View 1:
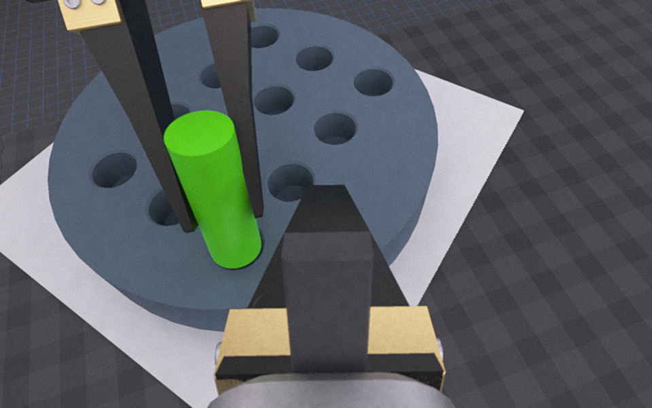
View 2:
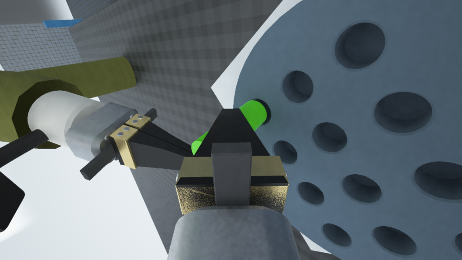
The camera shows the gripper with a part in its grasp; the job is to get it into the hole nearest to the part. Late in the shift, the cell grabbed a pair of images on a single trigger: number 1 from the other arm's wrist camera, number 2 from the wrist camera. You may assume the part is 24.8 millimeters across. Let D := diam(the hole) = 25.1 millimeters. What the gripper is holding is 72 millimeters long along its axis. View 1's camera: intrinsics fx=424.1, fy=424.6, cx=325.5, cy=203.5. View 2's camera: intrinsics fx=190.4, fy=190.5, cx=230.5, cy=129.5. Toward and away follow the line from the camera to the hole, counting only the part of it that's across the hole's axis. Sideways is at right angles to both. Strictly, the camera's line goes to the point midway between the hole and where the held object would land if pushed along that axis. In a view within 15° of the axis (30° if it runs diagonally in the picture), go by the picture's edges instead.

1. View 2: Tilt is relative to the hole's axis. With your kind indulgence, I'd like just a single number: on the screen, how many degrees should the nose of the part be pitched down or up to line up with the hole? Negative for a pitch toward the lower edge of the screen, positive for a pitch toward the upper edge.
-7°

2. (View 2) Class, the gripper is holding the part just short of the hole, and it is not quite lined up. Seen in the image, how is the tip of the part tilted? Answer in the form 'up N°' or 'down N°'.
up 7°

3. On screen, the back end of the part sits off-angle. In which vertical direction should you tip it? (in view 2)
Up

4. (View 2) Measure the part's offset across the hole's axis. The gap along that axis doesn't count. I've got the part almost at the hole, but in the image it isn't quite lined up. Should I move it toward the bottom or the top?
bottom

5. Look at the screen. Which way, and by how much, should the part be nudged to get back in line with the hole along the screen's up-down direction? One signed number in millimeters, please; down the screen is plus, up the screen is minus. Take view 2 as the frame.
+2 mm

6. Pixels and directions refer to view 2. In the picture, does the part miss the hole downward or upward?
It misses upward in the picture.

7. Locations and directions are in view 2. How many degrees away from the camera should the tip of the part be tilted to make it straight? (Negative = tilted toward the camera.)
-4°

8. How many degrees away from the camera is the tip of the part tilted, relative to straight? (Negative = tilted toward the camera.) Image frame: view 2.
4°

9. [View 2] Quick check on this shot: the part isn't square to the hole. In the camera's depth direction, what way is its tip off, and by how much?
Away from the camera, 4°

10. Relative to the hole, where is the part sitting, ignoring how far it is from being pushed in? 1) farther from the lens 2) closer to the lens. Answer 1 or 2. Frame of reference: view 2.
1

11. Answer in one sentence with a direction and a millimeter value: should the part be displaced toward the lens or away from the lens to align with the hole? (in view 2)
It should be displaced 2 mm toward the lens.
